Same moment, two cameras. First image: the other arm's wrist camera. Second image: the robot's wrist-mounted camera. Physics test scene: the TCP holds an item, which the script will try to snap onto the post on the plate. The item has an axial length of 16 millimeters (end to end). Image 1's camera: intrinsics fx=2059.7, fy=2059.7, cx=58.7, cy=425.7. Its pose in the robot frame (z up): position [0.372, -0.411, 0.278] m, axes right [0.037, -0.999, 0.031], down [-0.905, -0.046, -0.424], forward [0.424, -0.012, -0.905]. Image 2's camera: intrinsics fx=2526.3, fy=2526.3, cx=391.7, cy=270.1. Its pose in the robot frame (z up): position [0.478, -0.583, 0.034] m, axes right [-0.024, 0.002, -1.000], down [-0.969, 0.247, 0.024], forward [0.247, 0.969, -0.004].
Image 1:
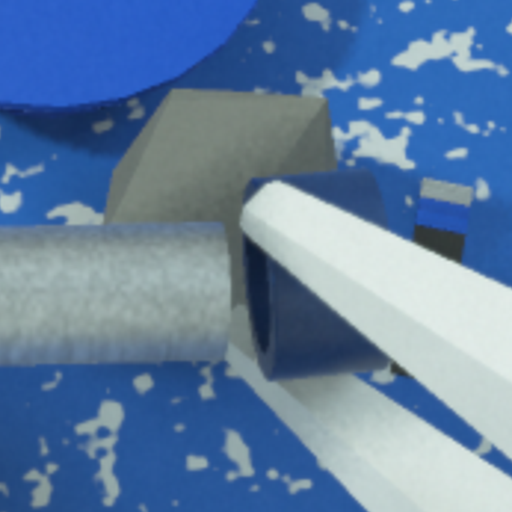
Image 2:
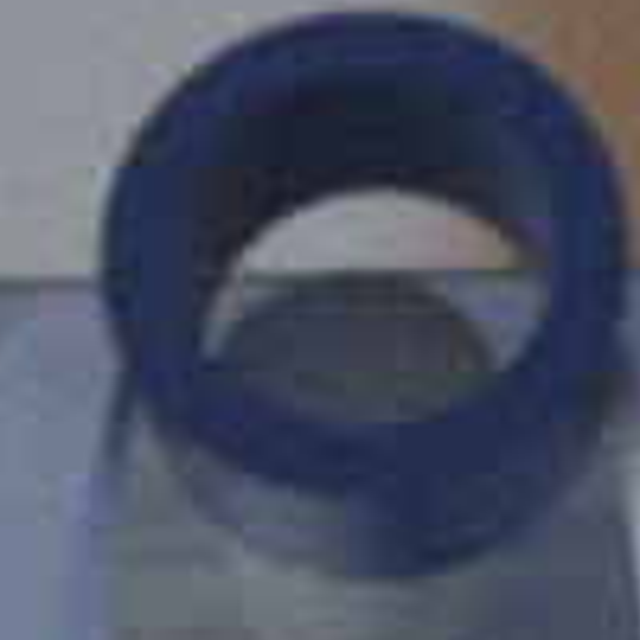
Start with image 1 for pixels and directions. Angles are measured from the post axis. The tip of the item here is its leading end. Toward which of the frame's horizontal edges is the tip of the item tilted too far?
Toward the bottom edge
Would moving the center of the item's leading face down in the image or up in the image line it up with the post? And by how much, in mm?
1 mm down
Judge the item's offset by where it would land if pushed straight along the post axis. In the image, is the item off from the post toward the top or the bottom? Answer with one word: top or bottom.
top
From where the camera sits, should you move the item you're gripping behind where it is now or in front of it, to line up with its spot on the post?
In front
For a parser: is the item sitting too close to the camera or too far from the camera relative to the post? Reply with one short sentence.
It is too far from the camera.
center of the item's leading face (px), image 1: (257, 280)
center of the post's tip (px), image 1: (221, 291)
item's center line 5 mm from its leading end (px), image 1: (294, 277)
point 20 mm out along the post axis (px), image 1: (368, 288)
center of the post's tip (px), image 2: (352, 416)
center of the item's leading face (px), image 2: (378, 351)
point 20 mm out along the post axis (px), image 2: (345, 313)
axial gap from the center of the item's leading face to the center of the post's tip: 5 mm
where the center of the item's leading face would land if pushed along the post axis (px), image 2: (378, 377)
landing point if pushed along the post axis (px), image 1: (219, 281)
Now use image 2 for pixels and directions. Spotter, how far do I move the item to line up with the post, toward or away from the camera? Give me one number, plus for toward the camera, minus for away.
+2 mm
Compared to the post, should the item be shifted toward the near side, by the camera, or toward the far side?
Toward the near side, 2 mm.
